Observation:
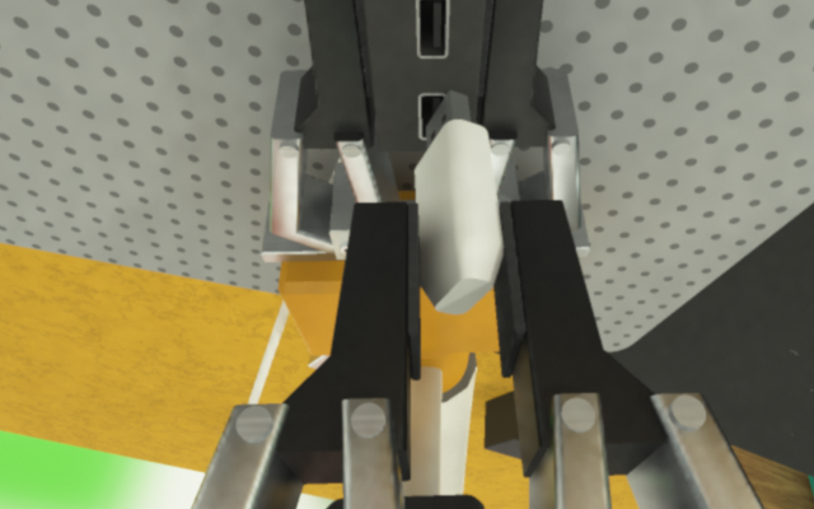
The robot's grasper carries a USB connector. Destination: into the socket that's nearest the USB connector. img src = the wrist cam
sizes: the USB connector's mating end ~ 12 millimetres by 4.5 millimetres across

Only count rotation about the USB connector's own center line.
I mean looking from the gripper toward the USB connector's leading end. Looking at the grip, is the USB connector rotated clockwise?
yes
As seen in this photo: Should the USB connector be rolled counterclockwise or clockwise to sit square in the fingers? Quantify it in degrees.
counterclockwise, 26°
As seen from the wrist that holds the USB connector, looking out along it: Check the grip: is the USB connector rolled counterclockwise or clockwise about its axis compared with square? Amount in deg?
clockwise, 26°
